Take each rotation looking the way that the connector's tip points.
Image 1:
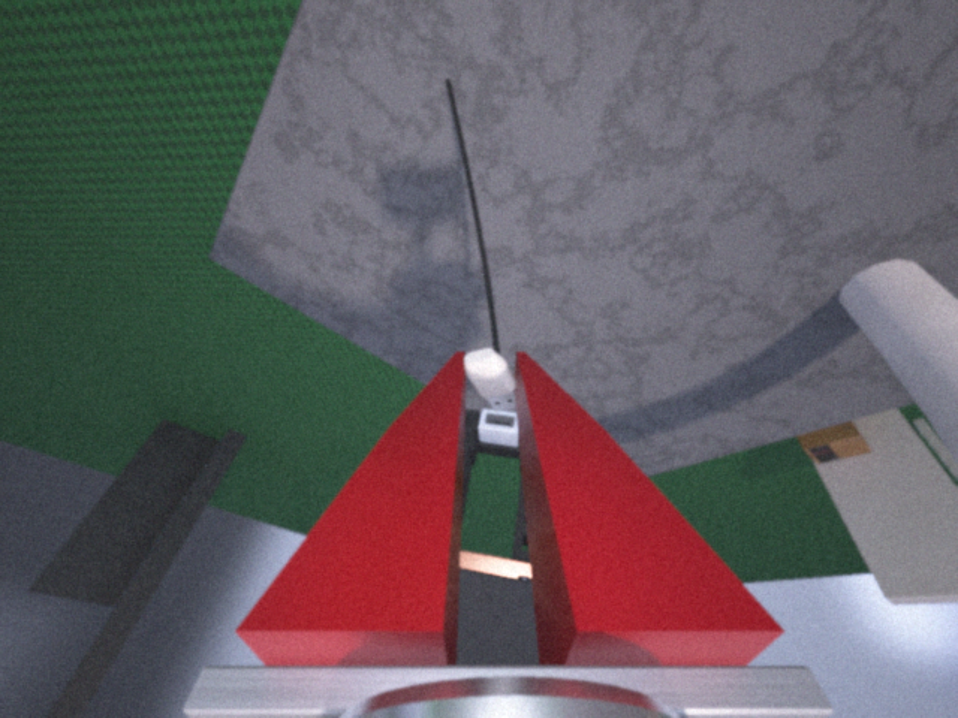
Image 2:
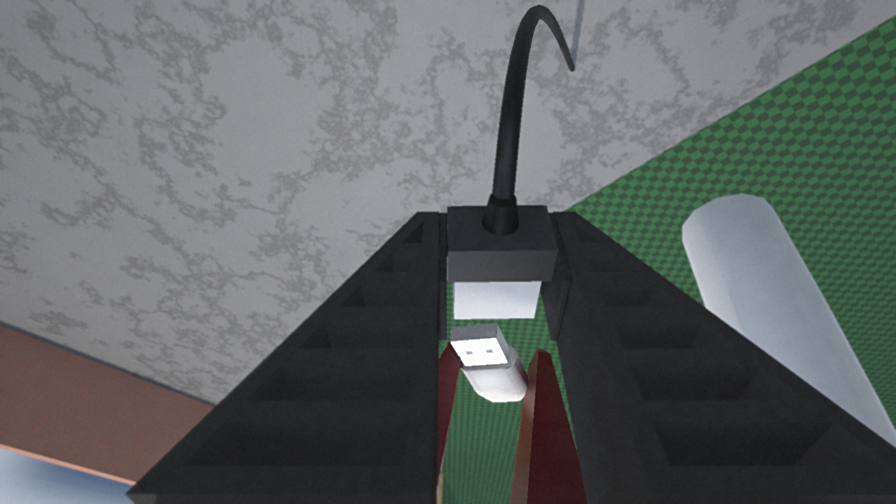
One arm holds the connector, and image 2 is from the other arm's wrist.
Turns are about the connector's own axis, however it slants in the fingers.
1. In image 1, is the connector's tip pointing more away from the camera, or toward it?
away
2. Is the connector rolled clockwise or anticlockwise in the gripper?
clockwise
